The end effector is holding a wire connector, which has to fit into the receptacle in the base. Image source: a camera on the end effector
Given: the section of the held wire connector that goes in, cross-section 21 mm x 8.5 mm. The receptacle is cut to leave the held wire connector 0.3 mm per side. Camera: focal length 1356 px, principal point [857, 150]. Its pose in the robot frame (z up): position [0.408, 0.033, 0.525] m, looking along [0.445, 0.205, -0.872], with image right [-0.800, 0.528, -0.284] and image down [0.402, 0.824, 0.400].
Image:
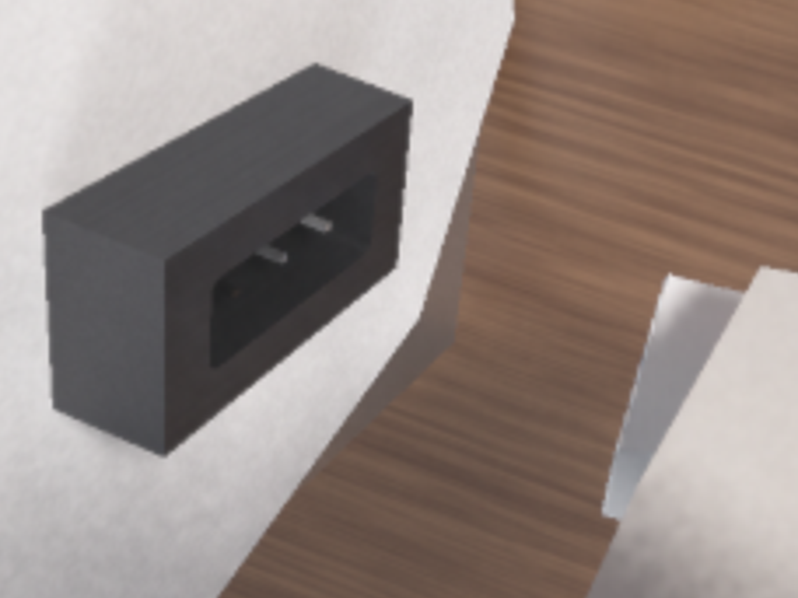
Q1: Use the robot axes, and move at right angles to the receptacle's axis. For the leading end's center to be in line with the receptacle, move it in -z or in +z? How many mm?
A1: +z, 2 mm
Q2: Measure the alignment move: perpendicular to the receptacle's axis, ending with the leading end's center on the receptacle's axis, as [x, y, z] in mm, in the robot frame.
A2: [-0.3, -0.3, 1.9]
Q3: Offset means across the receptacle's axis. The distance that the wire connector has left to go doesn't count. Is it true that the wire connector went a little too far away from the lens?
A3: Yes
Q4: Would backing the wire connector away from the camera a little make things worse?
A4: Yes
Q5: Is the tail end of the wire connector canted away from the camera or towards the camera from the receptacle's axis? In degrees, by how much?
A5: away, 12°
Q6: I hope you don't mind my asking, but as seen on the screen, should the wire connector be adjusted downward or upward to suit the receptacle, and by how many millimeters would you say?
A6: Downward, 1 mm
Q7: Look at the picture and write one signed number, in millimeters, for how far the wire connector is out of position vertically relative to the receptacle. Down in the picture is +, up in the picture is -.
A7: -1 mm
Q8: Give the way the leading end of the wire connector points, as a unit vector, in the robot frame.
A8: [0.64, -0.73, 0.25]
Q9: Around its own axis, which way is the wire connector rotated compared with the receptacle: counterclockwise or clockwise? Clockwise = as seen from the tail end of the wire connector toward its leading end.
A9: counterclockwise
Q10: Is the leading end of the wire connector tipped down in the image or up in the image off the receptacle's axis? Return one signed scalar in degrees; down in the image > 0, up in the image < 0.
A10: +9
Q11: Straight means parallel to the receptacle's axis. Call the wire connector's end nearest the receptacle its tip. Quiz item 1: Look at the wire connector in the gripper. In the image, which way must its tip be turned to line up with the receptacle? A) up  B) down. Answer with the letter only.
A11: A
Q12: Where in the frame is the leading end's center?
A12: [635, 388]
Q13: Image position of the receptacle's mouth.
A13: [299, 264]
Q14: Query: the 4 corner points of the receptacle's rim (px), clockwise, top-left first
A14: [211, 283], [377, 167], [370, 249], [209, 374]
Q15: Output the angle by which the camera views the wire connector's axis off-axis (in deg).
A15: 88°
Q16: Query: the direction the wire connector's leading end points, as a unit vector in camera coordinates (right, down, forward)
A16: [-0.97, -0.24, -0.08]
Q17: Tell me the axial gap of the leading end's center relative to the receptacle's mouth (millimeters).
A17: 31 mm
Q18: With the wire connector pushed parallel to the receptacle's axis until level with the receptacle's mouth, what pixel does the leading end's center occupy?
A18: [313, 258]
